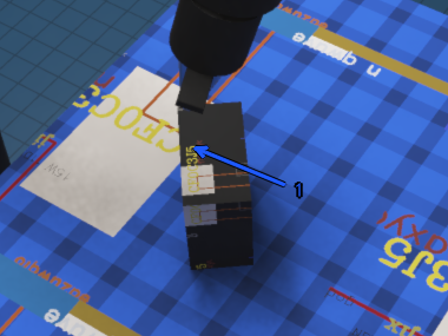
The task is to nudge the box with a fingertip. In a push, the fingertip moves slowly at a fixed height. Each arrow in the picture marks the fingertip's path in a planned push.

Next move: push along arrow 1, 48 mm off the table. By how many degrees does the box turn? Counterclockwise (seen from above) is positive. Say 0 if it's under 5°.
37
